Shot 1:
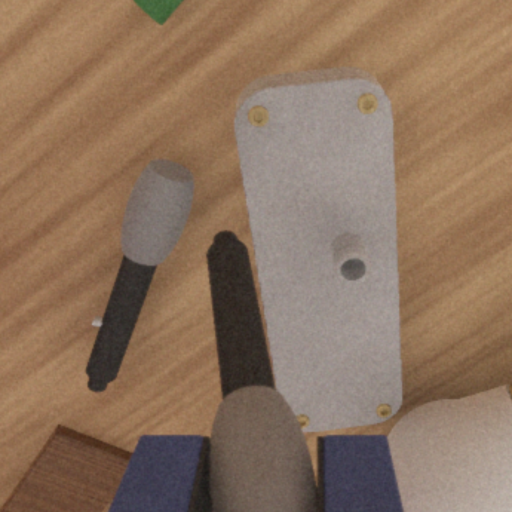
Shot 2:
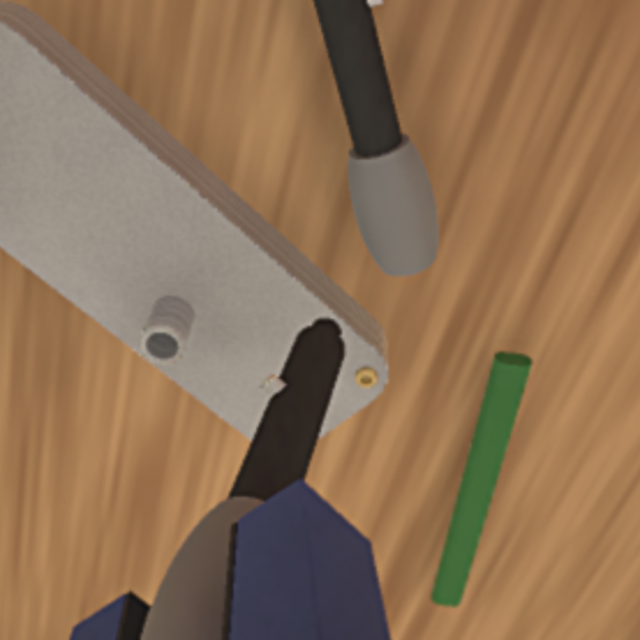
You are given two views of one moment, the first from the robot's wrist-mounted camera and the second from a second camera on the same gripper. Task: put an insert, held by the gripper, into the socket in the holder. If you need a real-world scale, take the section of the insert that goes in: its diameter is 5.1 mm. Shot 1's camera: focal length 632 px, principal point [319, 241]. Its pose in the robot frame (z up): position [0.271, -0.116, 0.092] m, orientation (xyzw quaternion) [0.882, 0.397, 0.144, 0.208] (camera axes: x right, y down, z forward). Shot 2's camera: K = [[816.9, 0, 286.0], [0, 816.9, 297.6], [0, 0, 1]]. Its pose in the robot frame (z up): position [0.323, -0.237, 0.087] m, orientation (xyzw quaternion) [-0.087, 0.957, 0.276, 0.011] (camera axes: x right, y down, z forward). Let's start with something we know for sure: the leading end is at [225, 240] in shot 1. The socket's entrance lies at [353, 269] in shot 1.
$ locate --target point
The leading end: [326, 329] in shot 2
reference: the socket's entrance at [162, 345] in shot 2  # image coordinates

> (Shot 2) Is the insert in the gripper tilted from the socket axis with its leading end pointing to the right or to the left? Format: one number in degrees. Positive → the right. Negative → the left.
10

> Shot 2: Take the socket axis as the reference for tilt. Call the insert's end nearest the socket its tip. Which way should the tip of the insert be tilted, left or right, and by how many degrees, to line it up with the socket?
Left, 10 degrees

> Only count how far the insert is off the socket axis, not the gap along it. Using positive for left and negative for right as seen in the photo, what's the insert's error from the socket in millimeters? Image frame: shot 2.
-26.7 mm

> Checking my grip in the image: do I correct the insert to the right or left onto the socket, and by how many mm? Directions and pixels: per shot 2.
Left, 26.7 mm

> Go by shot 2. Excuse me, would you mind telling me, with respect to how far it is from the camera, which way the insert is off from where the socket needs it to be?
Too near the camera

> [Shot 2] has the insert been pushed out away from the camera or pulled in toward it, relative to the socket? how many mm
pulled in toward the camera, 14.2 mm
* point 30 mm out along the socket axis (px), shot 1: [375, 354]
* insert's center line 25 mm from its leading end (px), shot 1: [238, 322]
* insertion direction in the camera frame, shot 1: [-0.09, -0.48, 0.87]
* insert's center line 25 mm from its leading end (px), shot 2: [290, 426]
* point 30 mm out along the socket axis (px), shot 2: [121, 464]
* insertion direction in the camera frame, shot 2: [0.07, -0.53, 0.85]
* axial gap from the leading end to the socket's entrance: 5.8 mm
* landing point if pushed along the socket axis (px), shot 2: [327, 310]
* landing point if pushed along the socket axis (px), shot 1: [226, 227]

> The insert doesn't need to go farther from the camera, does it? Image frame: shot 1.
Yes, it does.

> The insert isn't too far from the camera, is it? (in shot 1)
No, it isn't.
